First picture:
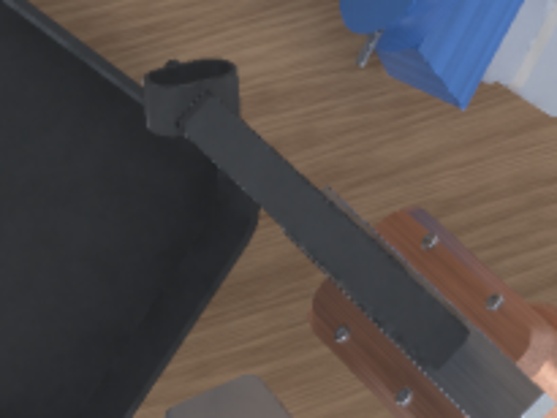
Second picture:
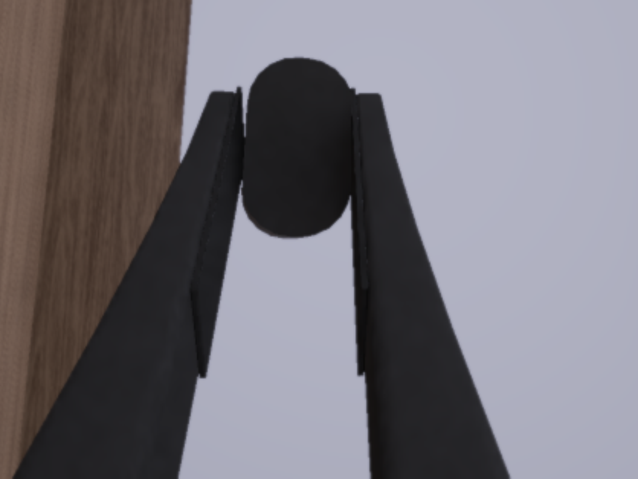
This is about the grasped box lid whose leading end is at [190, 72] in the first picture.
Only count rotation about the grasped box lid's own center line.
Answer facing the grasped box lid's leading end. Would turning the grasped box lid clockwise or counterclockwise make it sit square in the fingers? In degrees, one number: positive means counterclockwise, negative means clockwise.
-2
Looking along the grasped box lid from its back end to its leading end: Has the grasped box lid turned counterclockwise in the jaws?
No
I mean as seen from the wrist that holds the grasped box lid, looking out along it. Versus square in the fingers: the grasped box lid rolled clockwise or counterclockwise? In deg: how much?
Clockwise, 2°
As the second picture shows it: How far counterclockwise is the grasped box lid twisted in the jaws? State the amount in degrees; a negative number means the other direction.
-2
